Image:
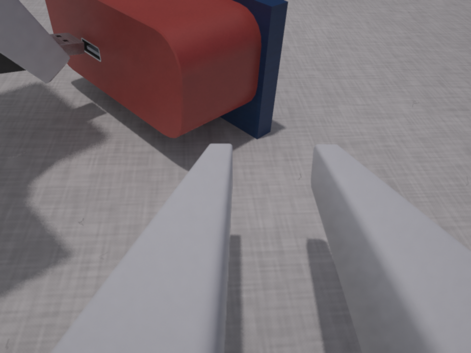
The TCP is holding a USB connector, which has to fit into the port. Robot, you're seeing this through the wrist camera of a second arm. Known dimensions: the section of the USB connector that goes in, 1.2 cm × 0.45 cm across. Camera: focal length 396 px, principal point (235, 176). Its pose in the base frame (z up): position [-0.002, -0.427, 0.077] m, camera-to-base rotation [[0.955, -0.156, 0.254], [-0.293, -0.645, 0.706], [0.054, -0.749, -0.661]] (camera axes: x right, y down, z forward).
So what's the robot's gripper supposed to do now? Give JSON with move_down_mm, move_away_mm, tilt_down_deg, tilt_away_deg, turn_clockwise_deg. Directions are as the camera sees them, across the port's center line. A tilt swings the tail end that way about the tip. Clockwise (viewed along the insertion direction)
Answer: {"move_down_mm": 3.7, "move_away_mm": -3.5, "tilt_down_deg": 9, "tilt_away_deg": 4, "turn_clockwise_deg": 0}

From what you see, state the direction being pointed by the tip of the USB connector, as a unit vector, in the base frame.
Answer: [0.87, 0.47, -0.16]

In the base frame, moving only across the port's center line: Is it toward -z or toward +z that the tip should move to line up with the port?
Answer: -z

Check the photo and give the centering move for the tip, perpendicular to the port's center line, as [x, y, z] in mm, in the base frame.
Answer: [2.2, -4.2, -1.9]

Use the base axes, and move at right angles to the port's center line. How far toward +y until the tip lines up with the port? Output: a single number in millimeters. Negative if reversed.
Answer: -4

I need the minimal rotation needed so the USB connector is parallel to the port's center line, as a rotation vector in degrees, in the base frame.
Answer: [4, -8, 0]

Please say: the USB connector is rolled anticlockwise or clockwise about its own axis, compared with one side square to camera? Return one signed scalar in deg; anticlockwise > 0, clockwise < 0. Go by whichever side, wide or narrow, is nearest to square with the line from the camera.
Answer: -20
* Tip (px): (76, 43)
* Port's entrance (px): (91, 49)
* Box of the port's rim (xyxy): [81, 38, 100, 60]
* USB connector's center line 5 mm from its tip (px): (64, 44)
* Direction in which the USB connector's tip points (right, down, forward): [0.68, -0.31, 0.66]
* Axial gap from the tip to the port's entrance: 3 mm
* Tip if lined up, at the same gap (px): (83, 51)
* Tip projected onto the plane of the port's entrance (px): (83, 41)
